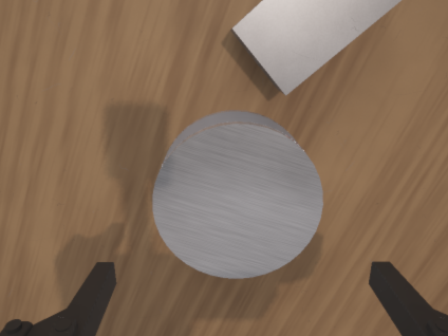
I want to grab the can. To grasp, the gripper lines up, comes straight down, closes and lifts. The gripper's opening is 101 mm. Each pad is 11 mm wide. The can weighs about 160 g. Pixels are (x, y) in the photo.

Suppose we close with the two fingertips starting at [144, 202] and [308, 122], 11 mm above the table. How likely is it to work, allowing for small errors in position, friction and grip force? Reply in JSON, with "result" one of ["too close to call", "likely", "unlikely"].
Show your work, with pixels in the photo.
Way in: clear.
The fingers overlap it by 24 mm from their tips.
Width at the pads: 81 mm
Once gripped, the pads press on it about 15° from head-on.
Weight: about 160 g
Center of mass: [235, 193], 16 mm horizontally from the middle of where it's gripped
The pads can hold that.
Answer: {"result": "likely"}
